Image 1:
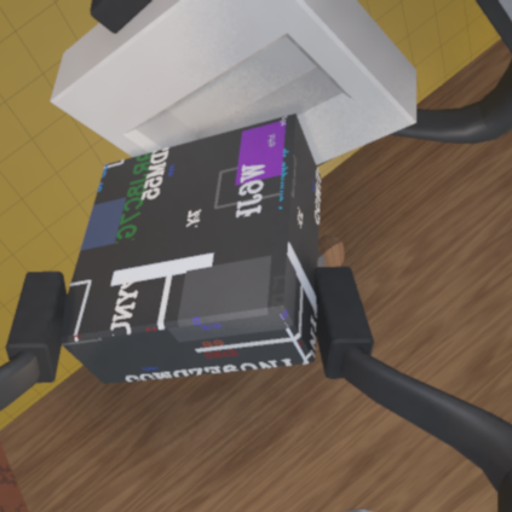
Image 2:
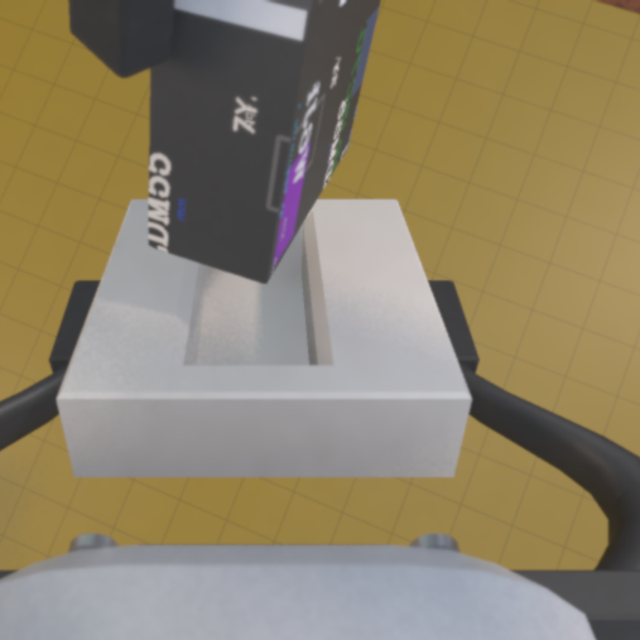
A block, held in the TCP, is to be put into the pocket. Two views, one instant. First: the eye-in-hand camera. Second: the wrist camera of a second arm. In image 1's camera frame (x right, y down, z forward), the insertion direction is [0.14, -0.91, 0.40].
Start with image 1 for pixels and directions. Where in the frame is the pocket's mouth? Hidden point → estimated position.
(231, 119)
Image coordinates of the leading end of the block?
(211, 167)
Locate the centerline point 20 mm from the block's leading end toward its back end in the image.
(200, 234)
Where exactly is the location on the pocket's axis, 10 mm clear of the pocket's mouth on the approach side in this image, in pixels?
(226, 154)
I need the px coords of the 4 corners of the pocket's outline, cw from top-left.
(134, 135), (285, 43), (342, 100), (190, 175)
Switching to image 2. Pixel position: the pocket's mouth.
(252, 273)
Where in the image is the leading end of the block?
(260, 195)
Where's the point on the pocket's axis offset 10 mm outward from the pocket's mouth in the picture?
(252, 221)
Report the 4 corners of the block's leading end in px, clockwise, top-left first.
(258, 130), (341, 153), (262, 283), (155, 249)
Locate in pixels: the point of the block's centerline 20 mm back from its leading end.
(276, 77)
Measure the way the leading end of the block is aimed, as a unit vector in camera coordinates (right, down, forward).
[-0.12, 0.74, 0.67]
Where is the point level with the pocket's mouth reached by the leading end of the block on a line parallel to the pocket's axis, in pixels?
(260, 265)
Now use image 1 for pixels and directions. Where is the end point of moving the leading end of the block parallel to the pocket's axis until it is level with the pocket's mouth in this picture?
(217, 121)
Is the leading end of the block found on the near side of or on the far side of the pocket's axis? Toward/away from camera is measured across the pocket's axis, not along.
far side
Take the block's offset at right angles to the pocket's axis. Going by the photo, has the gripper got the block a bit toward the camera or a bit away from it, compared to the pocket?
A bit away from the camera, 1 mm.
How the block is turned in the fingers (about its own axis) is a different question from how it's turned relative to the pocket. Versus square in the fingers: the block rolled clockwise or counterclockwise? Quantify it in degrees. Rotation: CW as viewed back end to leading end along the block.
24° counterclockwise
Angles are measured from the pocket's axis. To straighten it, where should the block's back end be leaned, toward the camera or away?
It should be leaned away from the camera.
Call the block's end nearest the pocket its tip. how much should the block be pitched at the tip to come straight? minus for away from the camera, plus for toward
+10°
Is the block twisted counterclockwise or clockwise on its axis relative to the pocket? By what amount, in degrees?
19° clockwise
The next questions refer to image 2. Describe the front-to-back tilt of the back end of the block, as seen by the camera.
Leaning toward the camera
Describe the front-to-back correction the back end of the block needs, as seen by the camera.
Leaning away from the camera
